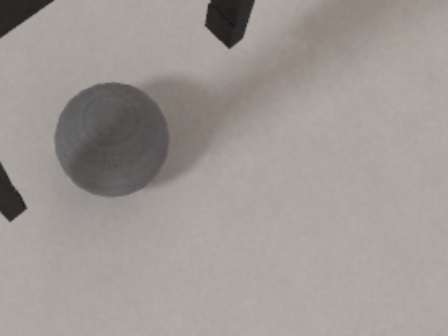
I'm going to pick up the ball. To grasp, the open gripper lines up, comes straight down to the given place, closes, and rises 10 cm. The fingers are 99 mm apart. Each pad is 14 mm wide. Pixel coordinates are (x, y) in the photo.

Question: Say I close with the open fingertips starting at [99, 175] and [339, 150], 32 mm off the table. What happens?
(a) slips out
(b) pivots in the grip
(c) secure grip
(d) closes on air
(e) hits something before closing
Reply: e
